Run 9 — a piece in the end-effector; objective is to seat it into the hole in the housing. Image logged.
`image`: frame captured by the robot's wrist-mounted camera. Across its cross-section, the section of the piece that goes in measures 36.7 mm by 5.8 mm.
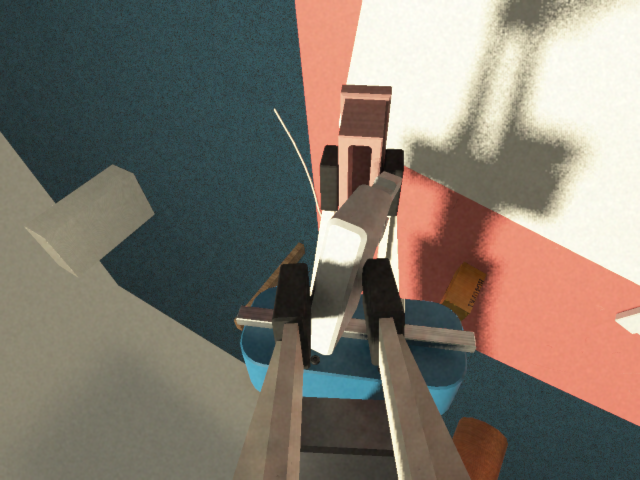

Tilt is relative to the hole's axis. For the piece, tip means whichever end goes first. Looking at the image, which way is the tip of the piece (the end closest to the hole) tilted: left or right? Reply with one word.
right

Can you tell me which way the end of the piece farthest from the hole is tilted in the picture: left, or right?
Left

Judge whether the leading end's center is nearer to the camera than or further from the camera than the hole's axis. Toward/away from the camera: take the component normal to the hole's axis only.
nearer

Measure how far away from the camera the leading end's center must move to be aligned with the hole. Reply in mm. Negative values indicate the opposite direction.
0.8

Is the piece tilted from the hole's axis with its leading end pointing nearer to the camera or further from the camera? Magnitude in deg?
20° further

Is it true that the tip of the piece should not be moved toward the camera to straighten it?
No

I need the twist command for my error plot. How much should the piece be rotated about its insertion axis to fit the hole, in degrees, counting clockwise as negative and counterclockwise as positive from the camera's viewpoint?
8°

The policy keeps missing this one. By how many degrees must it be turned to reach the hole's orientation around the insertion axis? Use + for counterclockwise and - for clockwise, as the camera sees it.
8°

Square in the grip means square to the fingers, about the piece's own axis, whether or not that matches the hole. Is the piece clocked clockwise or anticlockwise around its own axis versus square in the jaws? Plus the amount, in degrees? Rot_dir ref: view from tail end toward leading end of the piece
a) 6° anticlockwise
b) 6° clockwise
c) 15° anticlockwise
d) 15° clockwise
d
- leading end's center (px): [377, 223]
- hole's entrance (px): [358, 192]
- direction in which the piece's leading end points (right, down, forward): [0.41, -0.49, 0.77]
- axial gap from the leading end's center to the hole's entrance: 12.9 mm
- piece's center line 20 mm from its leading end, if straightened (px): [372, 280]
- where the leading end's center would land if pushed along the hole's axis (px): [379, 192]
